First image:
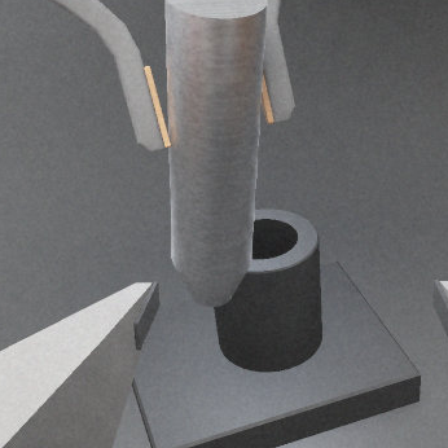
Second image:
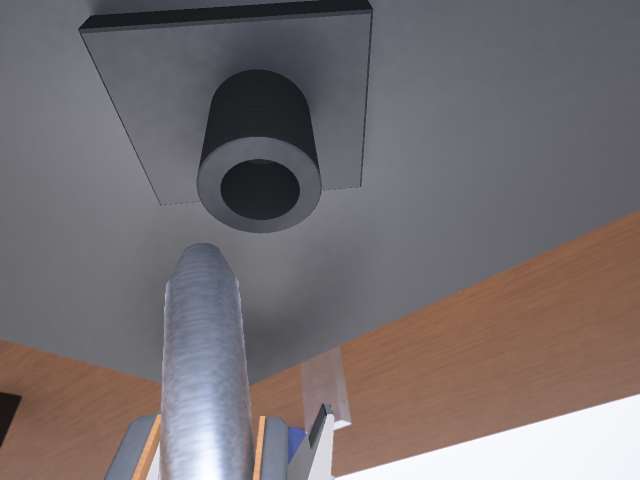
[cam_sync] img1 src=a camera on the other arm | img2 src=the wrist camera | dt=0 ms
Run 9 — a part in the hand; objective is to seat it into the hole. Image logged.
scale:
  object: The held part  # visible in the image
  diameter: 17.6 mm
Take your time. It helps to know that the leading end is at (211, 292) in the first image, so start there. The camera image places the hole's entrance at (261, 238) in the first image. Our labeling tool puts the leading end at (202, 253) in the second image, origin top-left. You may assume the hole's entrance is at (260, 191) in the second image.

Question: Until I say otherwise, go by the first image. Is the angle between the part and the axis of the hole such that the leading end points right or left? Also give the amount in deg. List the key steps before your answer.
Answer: Leading end at (211, 292)
50 mm back along its center line: (214, 94)
If it were straight, that would be at (181, 85)
The difference has a component of 32.8 px right
At about 5.31 px/mm, that's 32.8 / 5.31 = 6.2 mm
Its rear end leans asin(6.2 / 50) = 7° that way, so its leading end points left
=> 7° left

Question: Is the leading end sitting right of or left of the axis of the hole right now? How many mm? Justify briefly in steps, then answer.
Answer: Leading end at (211, 292), hole at (261, 238)
Gap along the axis ≈ 1.3 mm
Pushed straight in, it lands at (212, 297)
Its miss has a component of 56.0 px left
Scale that way ≈ 4.13 px/mm
Offset = 56.0 / 4.13 = 13.6 mm
=> 13.6 mm left

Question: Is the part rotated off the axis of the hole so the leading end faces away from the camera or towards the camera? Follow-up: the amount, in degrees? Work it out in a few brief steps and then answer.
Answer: If it were straight, the part would be seen about 53° from end-on
It's seen about 48° from end-on
Its rear end leans 53 - 48 = 5° towards the camera, so its leading end points away from the camera
=> 5° away

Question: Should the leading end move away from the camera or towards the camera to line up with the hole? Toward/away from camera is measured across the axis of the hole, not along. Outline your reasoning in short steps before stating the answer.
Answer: The first image: leading end at (211, 292), hole at (261, 238)
The second image: leading end at (202, 253), hole at (260, 191)
Let g be the gap along the axis, d the offset away from the first image's camera, and s the offset to the right in the first image
s ≈ -13.6 mm
In the first image it looks -11.4 mm out along the axis: 0.83 g + 0.55 d + 0.02 s = -11.4
In the second image it looks 16.8 mm out along the axis: 0.64 g - 0.76 d + 0.07 s = 16.8
Solving: g = 1.3 mm, d = -22.2 mm
=> Away
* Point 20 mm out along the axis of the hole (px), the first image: (255, 168)
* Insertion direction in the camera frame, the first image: [0.03, 0.78, 0.63]
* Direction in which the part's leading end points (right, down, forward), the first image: [-0.10, 0.73, 0.67]
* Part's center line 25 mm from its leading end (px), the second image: (204, 342)
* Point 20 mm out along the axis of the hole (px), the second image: (260, 256)
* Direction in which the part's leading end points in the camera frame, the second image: [-0.21, -0.79, 0.58]
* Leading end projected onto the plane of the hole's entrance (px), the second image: (202, 250)

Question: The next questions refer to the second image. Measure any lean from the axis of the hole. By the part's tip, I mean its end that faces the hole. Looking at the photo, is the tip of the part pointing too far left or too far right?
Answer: It's pointing too far left.
